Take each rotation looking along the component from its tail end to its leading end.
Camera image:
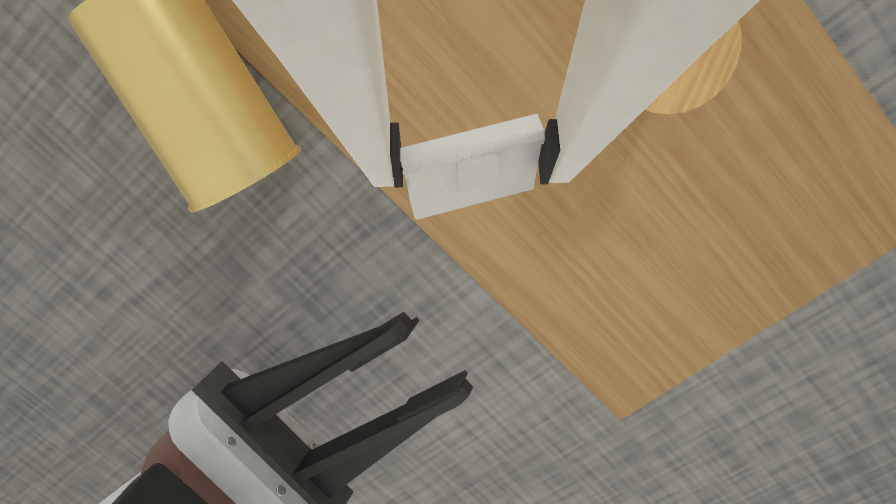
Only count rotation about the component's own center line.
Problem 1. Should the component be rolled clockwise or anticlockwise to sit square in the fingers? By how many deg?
Clockwise, 14 degrees

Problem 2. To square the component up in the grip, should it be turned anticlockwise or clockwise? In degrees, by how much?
Clockwise, 14 degrees
